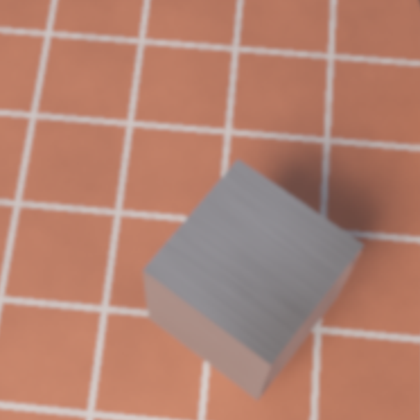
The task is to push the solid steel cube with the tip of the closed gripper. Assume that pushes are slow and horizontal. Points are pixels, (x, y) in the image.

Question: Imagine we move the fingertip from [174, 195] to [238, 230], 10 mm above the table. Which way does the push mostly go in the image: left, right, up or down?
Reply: right

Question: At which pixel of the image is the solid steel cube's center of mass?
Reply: [248, 284]

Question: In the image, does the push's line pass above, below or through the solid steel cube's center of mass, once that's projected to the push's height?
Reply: Above it

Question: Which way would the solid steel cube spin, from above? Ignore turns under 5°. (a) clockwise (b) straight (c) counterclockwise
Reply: a
